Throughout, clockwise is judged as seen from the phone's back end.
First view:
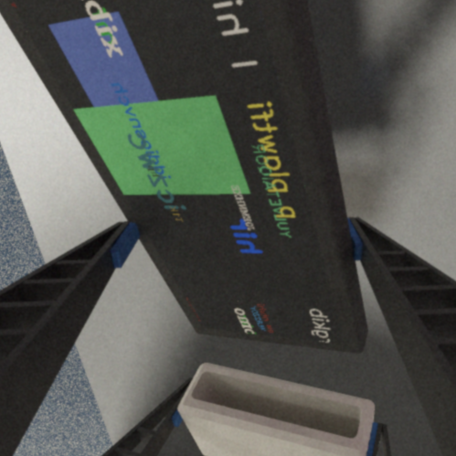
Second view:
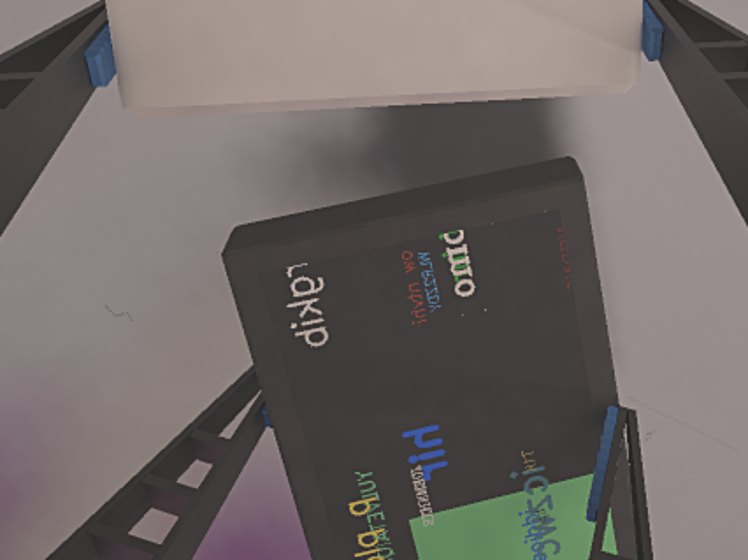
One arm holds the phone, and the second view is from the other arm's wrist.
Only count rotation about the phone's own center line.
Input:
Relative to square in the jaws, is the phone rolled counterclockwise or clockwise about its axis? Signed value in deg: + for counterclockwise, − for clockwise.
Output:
-23
